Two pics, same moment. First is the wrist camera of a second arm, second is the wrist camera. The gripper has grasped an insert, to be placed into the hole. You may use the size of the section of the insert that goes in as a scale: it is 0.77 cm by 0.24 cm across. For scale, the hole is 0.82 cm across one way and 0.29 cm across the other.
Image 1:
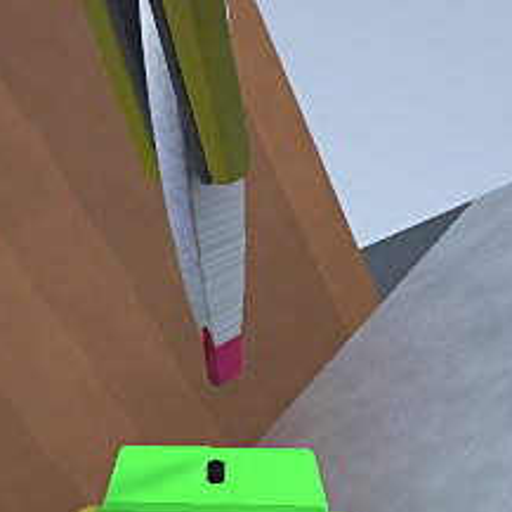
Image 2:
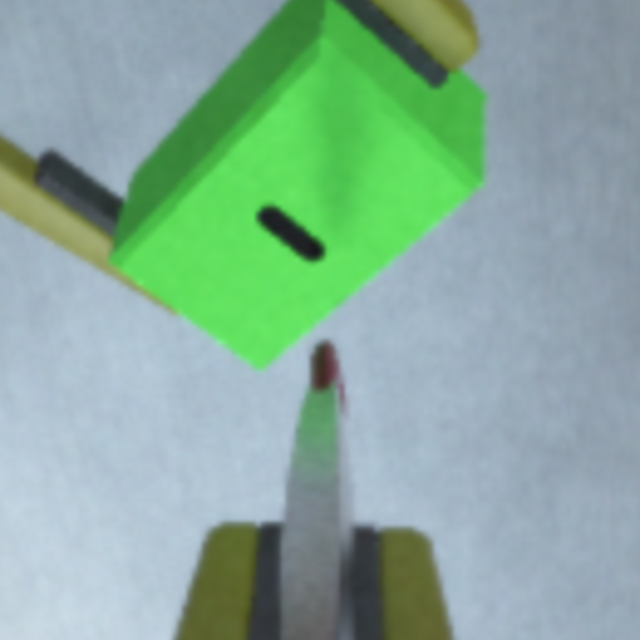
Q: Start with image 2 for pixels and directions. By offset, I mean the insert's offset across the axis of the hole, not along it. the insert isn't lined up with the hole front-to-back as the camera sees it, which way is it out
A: back, away from the camera
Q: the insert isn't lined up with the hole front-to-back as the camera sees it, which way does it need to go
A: forward, toward the camera
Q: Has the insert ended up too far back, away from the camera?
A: Yes
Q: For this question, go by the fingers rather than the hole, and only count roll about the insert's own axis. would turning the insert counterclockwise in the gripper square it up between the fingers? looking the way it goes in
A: no
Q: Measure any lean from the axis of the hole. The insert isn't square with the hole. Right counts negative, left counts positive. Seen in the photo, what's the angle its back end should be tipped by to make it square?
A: 3°
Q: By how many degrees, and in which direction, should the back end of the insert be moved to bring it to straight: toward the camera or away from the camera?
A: 8°, away from the camera
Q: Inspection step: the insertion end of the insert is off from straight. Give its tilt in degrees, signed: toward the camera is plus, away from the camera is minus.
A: -8°
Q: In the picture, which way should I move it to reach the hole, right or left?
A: left
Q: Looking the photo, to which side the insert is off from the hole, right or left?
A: Right
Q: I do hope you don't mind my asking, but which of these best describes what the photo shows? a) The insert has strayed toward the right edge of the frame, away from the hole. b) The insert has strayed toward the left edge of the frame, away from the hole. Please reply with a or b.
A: a
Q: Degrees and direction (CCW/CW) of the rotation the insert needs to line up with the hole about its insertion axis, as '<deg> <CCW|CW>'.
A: 37 CCW
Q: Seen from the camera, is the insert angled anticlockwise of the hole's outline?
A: No
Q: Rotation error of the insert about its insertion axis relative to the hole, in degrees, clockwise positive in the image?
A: +37
